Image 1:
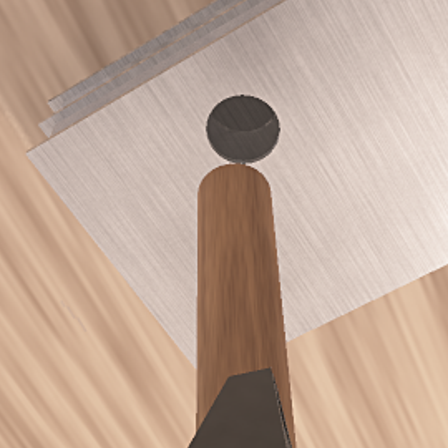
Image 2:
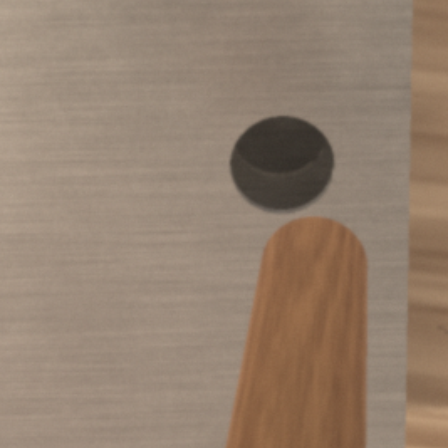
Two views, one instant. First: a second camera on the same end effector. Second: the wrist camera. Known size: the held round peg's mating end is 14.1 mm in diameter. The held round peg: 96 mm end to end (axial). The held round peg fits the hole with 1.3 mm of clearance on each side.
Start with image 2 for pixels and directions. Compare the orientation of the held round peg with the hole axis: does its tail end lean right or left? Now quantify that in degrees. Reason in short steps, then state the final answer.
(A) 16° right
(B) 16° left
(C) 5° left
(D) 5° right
Tip at [314, 261]
30 mm back along its center line: [304, 369]
If it were straight, that would be at [328, 372]
The difference has a component of 24.0 px left
At about 8.87 px/mm, that's 24.0 / 8.87 = 2.7 mm
Its tail end leans asin(2.7 / 30) = 5° that way, so its tip points right
Answer: C

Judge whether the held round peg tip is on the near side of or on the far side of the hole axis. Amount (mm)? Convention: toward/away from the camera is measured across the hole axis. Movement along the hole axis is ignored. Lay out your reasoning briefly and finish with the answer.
Image 2: tip at [314, 261], hole at [282, 165]
Image 1: tip at [234, 191], hole at [243, 130]
Let g be the gap along the axis, d the offset away from image 2's camera, and s the offset to the right in image 2
s ≈ 3.3 mm
In image 2 it looks 13.1 mm out along the axis: 0.35 g + 0.94 d - 0.02 s = 13.1
In image 1 it looks 11.6 mm out along the axis: 0.4 g - 0.55 d - 0.73 s = 11.6
Solving: g = 35.9 mm, d = 0.6 mm
Answer: 0.6 mm to the far side

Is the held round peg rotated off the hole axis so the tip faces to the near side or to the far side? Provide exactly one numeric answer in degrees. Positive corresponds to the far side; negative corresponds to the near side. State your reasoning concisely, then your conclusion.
If it were straight, the held round peg would be seen about 25° from end-on
It's seen about 24° from end-on
Its tail end leans 25 - 24 = 1° to the near side, so its tip points to the far side
Answer: 1
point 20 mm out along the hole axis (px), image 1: [242, 169]
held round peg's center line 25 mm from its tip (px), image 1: [237, 267]
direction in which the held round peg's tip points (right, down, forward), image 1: [-0.06, -0.63, 0.78]
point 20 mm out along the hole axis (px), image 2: [286, 214]
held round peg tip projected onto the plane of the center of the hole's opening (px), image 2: [303, 166]
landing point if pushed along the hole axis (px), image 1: [236, 117]

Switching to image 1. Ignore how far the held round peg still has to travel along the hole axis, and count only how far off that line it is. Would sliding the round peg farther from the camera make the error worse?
No

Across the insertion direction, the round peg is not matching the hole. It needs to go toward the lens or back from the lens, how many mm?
Back from the lens, 2.9 mm.
